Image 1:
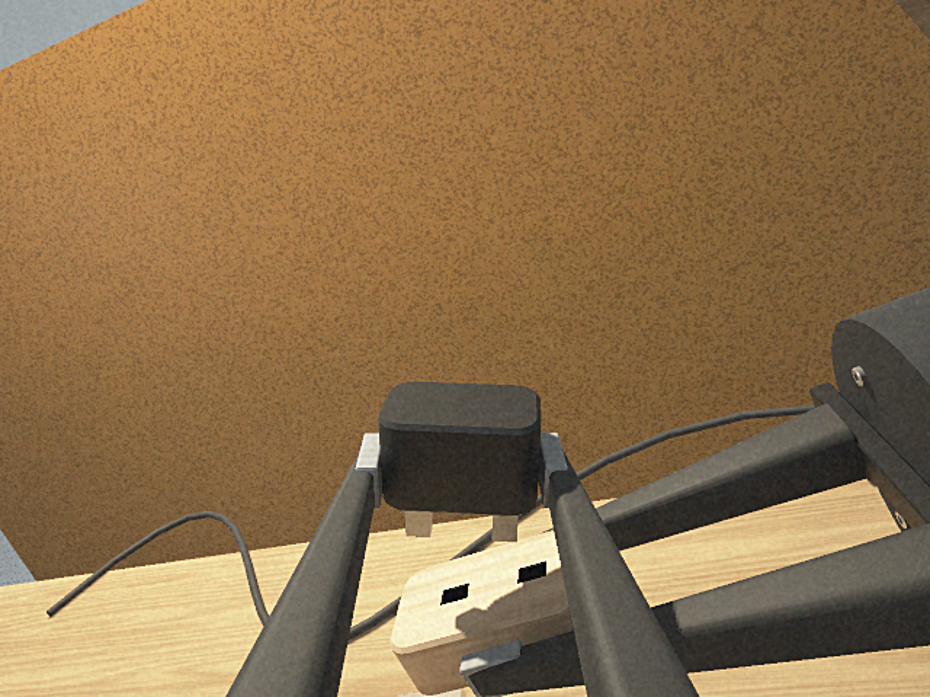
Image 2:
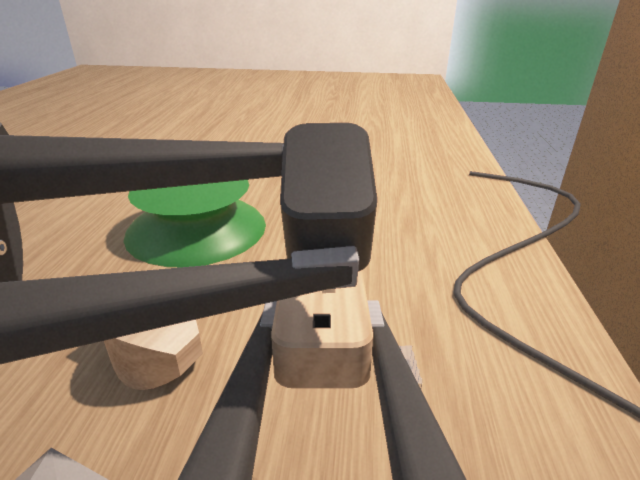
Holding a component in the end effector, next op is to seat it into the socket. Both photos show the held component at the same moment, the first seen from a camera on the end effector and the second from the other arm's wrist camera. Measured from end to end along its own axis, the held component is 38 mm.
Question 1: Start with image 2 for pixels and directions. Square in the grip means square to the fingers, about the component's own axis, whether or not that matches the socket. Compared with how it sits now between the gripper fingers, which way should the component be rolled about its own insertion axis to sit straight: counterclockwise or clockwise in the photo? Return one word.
counterclockwise
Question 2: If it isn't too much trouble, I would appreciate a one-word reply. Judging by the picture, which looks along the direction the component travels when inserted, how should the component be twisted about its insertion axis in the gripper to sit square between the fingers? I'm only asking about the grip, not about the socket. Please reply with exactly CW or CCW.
CCW
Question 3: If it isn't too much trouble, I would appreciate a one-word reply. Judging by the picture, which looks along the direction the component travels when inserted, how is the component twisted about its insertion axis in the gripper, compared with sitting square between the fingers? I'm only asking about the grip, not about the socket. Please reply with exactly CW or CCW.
CW
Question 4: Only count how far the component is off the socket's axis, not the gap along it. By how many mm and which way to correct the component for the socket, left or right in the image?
2 mm left
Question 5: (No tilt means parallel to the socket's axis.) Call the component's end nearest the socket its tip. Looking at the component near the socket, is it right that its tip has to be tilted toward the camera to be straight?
Yes
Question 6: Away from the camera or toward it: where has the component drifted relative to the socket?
Away from it
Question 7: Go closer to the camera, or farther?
Closer.
